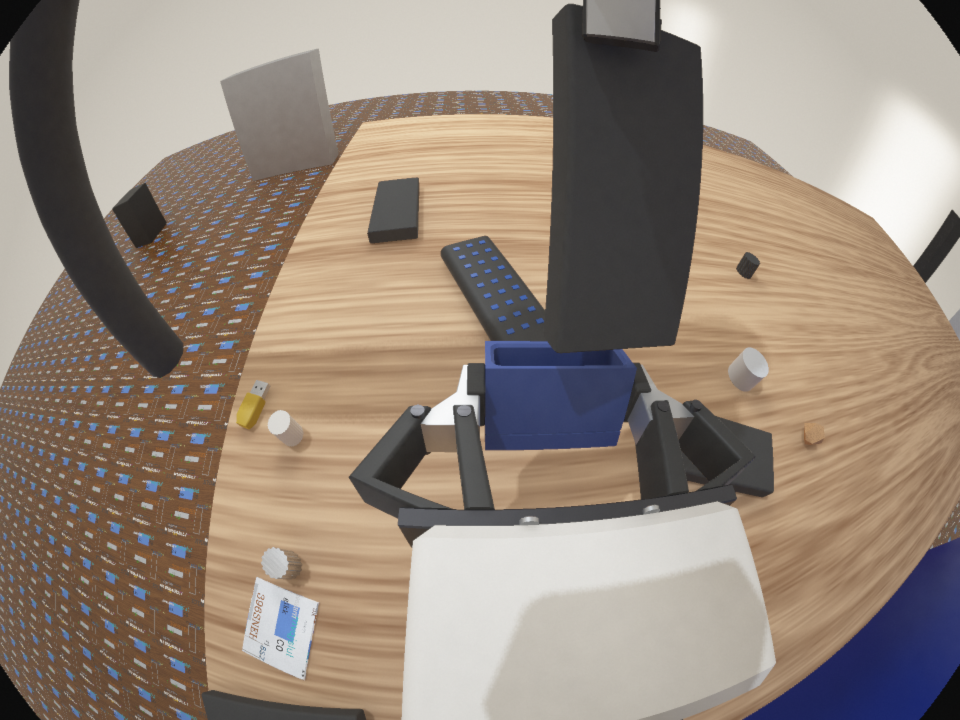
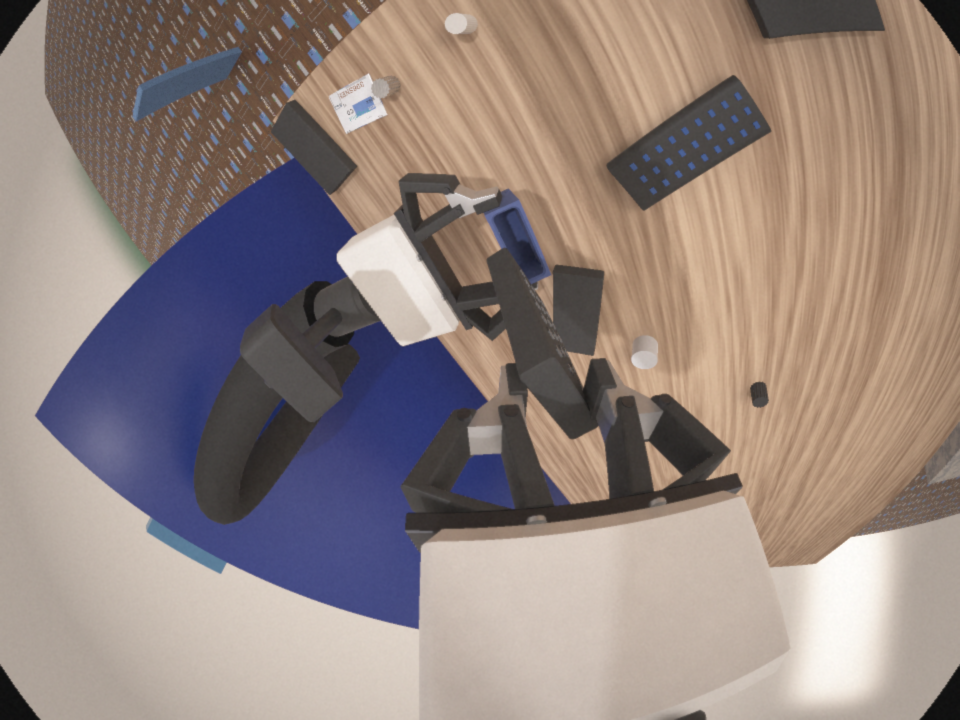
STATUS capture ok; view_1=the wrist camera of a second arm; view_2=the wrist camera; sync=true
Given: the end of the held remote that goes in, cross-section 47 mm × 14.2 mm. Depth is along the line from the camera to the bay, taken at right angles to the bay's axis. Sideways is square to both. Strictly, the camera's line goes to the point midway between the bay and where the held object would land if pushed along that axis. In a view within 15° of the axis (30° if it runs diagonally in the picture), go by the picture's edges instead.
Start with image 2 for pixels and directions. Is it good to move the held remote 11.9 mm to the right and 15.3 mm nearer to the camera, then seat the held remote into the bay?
No. Twist the held remote 8° clockwise, as seen from its rear end. Then make that move, and push it straight in.
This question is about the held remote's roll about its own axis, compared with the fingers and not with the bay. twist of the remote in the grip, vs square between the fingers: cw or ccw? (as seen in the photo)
ccw
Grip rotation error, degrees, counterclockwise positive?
+32°
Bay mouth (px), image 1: (558, 353)
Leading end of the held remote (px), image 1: (612, 340)
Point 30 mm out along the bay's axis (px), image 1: (566, 275)
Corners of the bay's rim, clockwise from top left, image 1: (493, 344), (612, 345), (626, 363), (494, 364)
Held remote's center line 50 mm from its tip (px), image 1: (630, 190)
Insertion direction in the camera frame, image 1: [0.00, 0.88, 0.47]
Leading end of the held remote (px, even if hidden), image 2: (515, 281)
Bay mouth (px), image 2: (520, 246)
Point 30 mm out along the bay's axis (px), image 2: (530, 265)
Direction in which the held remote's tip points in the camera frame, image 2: [-0.09, -0.62, 0.78]
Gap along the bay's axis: 11.0 mm
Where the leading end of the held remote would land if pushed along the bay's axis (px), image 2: (512, 274)
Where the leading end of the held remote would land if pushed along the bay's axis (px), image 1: (607, 369)
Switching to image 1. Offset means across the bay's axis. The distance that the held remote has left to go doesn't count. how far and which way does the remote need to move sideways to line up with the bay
18.4 mm left
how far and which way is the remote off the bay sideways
18.4 mm right
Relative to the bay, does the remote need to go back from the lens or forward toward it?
Back from the lens, 6.1 mm.
